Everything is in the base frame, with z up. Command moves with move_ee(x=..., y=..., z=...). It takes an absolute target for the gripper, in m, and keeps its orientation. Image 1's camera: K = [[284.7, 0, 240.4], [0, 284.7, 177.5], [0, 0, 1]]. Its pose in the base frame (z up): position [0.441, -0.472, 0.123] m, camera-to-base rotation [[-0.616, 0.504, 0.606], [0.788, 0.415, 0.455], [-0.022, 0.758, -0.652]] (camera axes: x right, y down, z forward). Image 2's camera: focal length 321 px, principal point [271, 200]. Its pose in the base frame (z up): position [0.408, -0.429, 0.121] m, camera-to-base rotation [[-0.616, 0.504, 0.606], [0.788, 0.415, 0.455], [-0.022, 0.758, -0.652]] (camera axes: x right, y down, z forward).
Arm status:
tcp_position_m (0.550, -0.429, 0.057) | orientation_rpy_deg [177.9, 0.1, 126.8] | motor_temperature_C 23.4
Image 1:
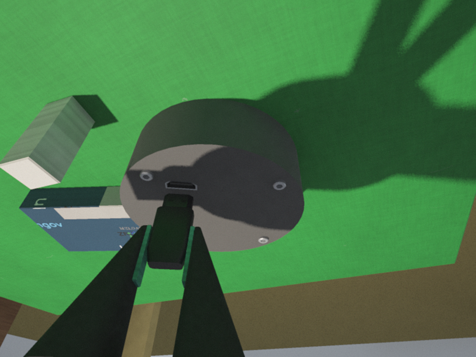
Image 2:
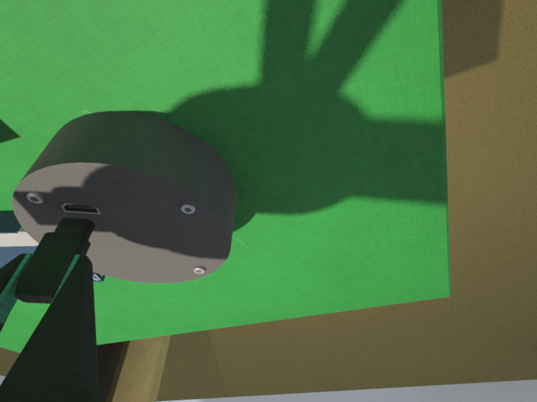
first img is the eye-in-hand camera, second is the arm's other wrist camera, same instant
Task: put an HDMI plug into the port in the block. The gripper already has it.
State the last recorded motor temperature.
23.4 C
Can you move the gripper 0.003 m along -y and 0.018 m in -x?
move_ee(x=0.532, y=-0.432, z=0.057)
